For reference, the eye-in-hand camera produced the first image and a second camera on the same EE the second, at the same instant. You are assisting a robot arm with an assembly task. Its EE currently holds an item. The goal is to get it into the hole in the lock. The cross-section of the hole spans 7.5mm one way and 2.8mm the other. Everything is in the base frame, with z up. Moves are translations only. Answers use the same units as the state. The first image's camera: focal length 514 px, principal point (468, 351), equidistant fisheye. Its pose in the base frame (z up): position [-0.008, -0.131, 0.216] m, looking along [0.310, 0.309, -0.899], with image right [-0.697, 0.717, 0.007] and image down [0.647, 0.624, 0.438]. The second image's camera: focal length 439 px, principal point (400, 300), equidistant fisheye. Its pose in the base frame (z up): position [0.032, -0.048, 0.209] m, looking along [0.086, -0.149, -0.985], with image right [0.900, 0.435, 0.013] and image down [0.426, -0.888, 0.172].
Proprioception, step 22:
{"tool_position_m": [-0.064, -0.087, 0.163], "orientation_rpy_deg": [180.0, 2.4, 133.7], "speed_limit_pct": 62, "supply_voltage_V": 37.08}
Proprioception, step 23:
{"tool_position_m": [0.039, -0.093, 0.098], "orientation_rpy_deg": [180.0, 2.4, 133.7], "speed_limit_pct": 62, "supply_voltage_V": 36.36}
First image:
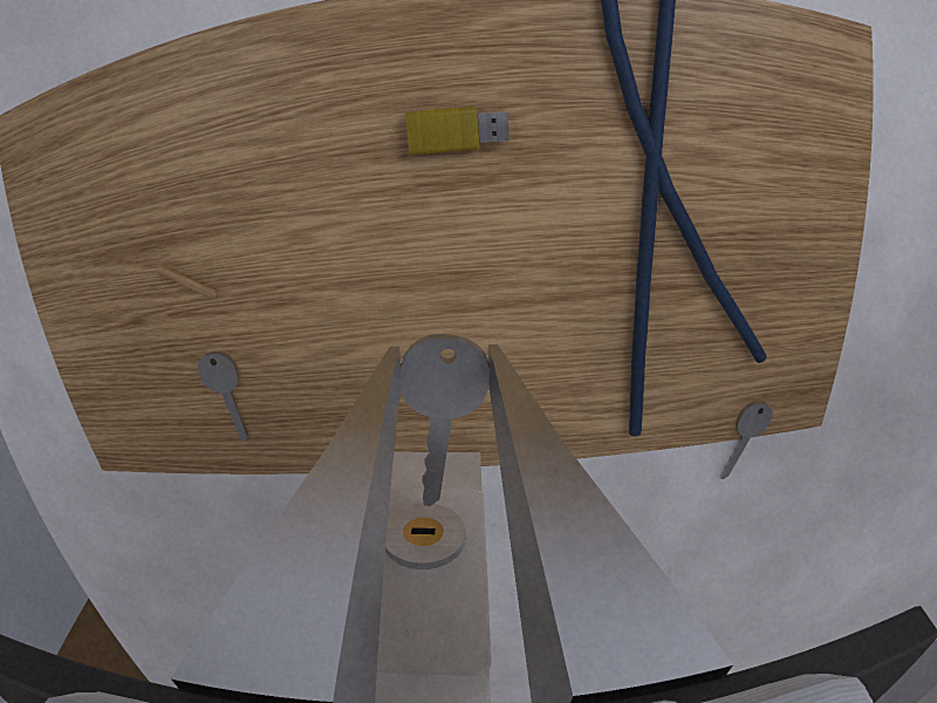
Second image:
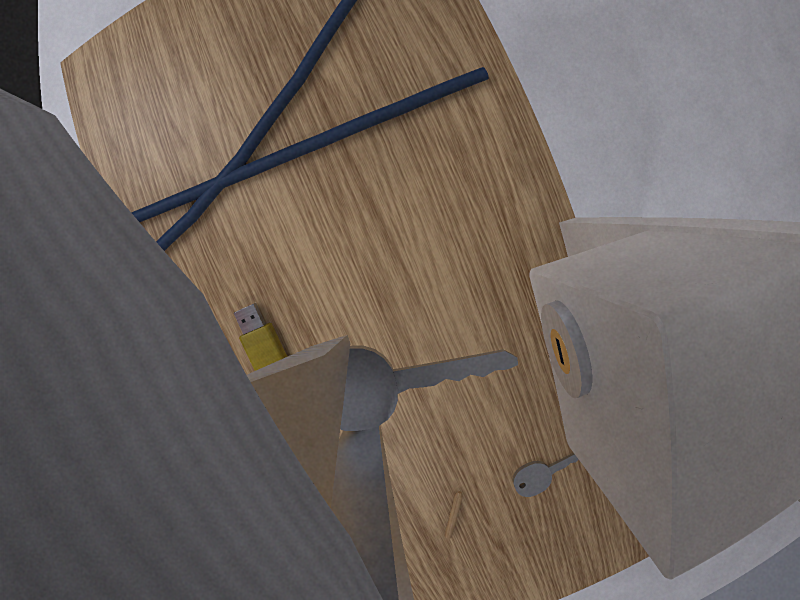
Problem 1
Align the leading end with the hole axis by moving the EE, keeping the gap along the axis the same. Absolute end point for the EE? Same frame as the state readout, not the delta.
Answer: [0.040, -0.094, 0.098]
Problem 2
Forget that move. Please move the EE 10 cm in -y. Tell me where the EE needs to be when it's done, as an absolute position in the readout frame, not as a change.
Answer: [0.039, -0.193, 0.098]
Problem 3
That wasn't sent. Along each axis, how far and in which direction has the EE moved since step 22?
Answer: [0.103, -0.006, -0.065]
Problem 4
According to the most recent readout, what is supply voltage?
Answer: 36.36 V
